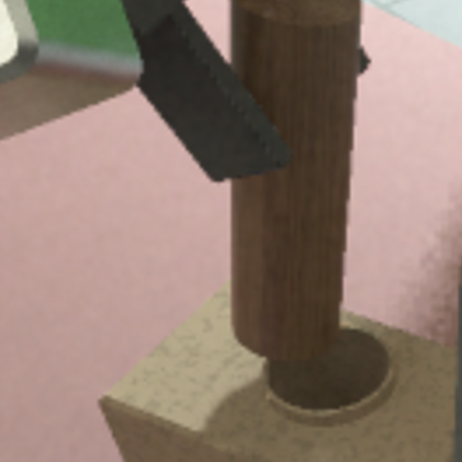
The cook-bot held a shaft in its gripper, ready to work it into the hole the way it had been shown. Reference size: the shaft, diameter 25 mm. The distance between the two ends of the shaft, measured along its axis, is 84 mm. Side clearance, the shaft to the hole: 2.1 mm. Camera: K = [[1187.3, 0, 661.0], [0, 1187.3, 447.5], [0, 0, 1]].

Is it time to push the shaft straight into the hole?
Not yet. Tilt the shaft's upper end 12° to the left, pivoting on its bottom. Move the shaft 7.4 mm to the right and 9.8 mm nearer to the camera. Then guide it straight in.
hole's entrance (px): [328, 367]
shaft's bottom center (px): [286, 327]
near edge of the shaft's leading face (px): [294, 361]
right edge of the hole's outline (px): [388, 355]
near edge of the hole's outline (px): [339, 408]
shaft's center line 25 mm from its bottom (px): [289, 242]
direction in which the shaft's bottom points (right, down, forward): [-0.23, 0.70, 0.67]
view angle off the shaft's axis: 50°
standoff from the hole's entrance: 6.5 mm
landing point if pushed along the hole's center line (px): [291, 347]
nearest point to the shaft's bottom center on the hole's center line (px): [324, 347]
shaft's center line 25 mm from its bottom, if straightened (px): [265, 244]
